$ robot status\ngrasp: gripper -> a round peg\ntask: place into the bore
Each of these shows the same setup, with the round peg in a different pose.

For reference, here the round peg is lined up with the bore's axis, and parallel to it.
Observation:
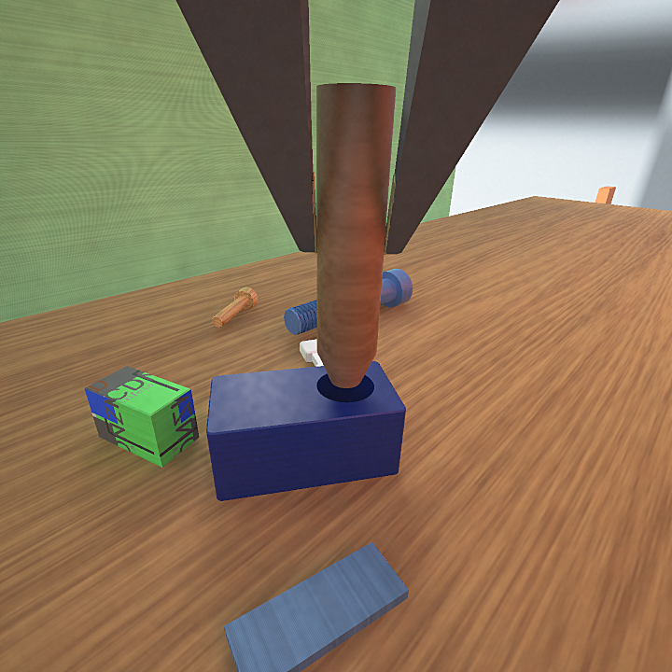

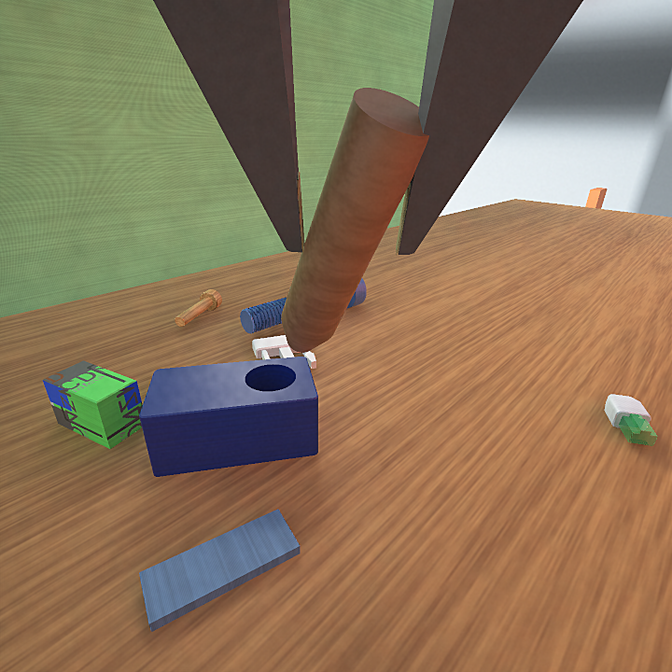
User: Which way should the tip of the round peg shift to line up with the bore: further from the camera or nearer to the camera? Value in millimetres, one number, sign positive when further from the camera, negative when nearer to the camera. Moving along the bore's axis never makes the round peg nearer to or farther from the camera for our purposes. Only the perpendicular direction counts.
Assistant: 2

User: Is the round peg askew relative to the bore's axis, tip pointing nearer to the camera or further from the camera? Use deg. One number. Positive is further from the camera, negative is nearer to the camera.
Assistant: 26
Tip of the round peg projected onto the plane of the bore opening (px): [301, 378]

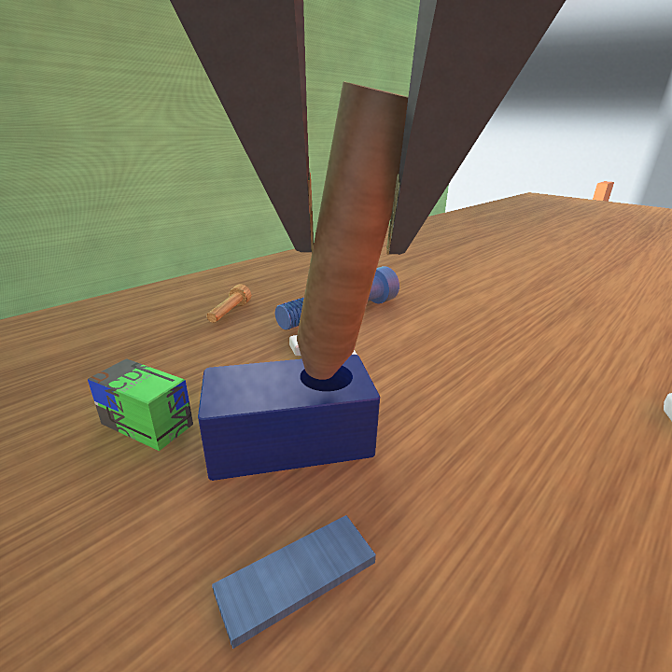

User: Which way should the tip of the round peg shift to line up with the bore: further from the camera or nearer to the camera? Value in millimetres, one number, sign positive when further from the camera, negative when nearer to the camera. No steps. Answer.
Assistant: 10

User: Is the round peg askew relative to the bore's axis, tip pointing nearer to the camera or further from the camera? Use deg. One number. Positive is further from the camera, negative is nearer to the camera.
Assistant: 6
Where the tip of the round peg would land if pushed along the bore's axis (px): [319, 387]
